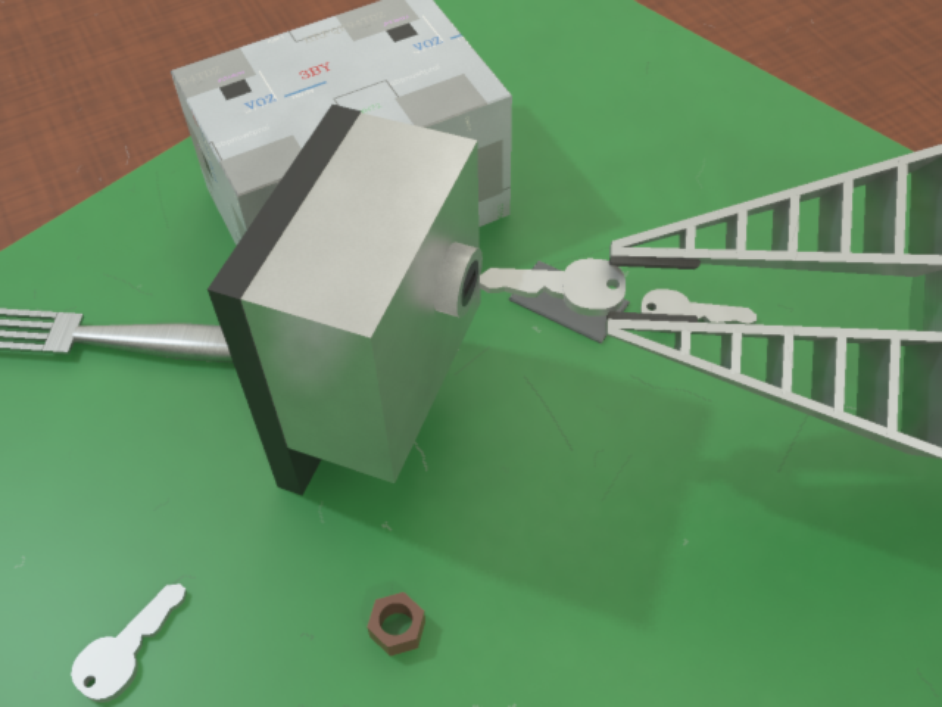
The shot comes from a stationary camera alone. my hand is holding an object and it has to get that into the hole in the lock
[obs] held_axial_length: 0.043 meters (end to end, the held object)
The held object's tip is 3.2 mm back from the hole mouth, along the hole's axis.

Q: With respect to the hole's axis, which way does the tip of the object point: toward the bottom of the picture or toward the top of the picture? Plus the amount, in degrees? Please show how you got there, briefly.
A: Tip at (479, 281)
30 mm back along its center line: (580, 286)
If it were straight, that would be at (575, 308)
The difference has a component of 22.5 px toward the top of the picture
At about 3.4 px/mm, that's 22.5 / 3.4 = 6.6 mm
Its rear end leans asin(6.6 / 30) = 13° that way, so its tip points toward the bottom of the picture
=> down, 13 deg
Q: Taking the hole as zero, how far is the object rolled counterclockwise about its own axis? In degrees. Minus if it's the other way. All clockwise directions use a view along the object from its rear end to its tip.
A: 2
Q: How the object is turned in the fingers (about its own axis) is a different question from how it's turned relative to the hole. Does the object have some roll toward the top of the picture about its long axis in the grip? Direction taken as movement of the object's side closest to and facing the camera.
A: yes
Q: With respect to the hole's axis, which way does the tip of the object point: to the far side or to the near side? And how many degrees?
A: near side, 12 deg
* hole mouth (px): (469, 283)
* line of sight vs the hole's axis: 76 deg
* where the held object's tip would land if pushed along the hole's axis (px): (469, 279)
